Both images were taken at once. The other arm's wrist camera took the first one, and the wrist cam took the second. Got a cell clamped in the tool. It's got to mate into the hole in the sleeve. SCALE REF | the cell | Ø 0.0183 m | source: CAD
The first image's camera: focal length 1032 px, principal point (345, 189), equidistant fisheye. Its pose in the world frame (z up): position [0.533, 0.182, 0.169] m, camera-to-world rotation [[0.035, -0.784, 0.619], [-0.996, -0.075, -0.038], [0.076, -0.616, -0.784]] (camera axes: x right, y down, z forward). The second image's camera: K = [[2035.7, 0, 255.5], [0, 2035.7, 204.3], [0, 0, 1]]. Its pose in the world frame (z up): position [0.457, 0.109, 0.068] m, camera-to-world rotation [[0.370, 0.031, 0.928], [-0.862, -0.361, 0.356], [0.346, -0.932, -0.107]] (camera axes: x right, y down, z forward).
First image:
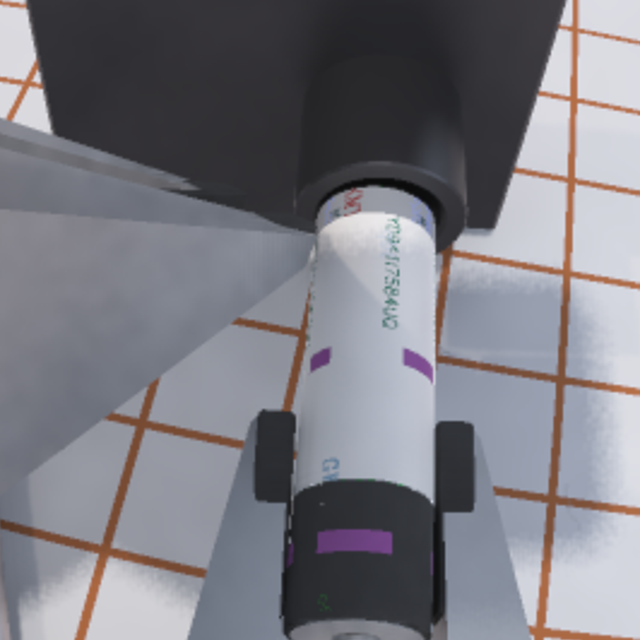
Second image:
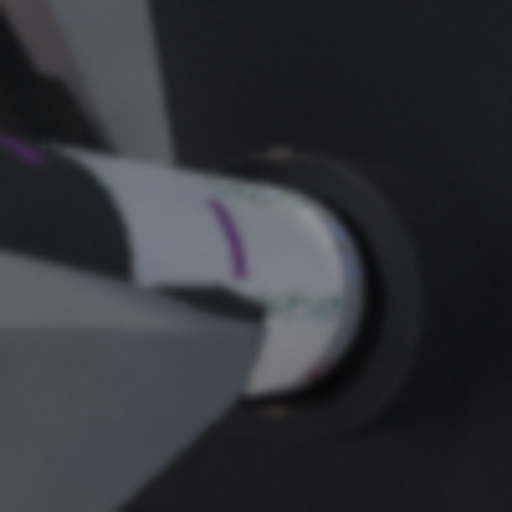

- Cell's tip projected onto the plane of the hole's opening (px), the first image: (375, 216)
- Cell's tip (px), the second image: (267, 290)
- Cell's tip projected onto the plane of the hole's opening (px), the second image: (273, 290)
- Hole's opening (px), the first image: (380, 219)
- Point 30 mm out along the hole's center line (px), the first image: (376, 390)
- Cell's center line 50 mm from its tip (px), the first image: (362, 528)
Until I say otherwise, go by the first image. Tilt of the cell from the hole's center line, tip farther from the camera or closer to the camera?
Farther
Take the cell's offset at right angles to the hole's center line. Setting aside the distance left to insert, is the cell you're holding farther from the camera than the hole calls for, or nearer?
Nearer
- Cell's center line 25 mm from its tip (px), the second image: (150, 282)
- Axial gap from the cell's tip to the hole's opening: 1.3 mm
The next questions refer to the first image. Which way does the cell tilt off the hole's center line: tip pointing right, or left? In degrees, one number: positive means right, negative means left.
+1
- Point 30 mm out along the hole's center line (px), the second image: (137, 306)
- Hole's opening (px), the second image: (277, 301)
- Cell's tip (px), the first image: (375, 222)
